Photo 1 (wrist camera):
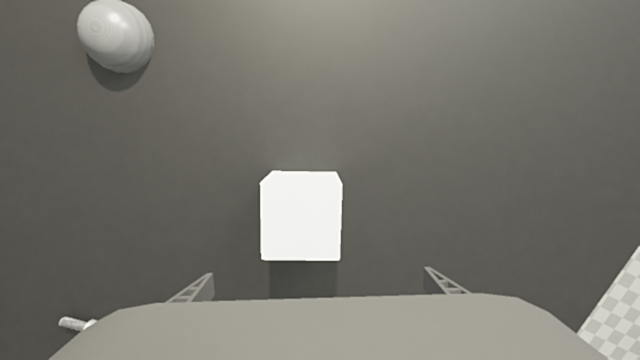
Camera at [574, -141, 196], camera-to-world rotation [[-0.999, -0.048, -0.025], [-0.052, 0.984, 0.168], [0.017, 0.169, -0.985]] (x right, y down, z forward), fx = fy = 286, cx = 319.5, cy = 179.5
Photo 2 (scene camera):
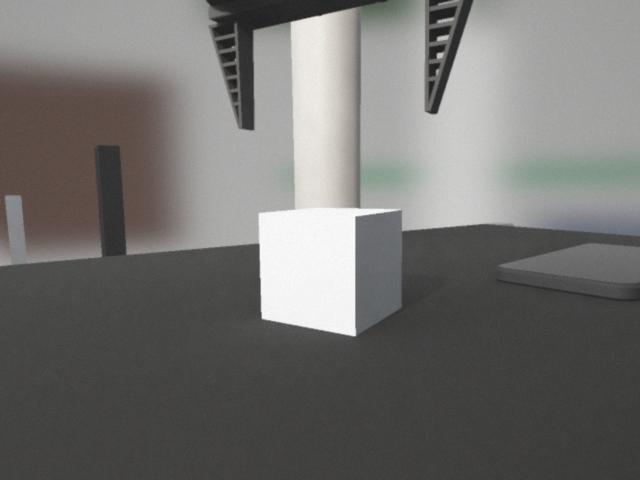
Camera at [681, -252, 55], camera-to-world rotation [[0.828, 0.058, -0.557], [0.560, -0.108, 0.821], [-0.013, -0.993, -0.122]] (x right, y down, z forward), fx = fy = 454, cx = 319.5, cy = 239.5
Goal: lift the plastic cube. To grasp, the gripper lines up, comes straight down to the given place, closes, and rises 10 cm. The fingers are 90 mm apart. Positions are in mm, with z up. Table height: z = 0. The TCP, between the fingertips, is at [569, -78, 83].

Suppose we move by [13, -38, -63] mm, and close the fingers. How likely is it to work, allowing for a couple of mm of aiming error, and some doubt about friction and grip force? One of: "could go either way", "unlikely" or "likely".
could go either way
